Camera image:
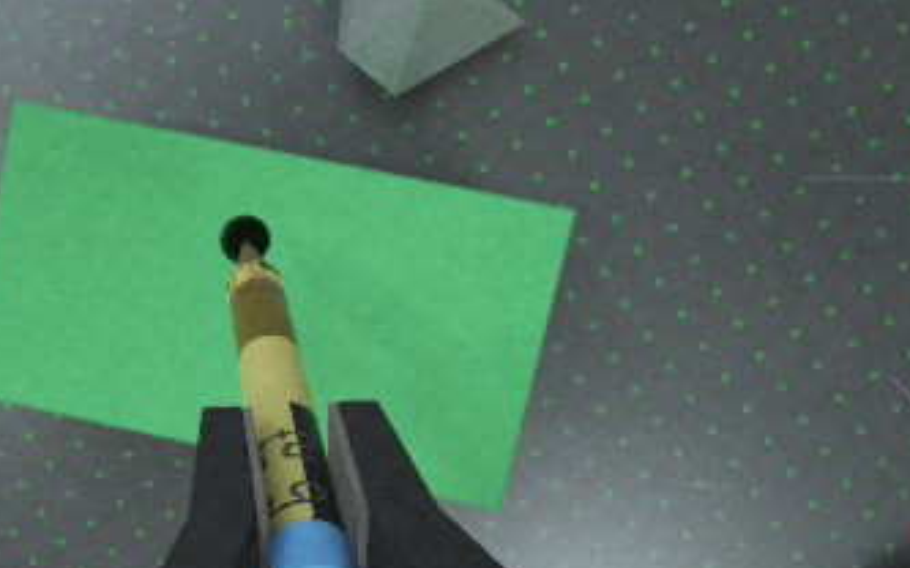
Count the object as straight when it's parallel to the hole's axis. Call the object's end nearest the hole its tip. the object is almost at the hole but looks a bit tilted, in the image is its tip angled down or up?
its tip is angled up.
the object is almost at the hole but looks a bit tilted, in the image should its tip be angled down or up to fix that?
its tip should be angled down.
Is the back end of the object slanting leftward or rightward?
It slants rightward.
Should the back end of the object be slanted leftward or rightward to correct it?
It should be slanted leftward.
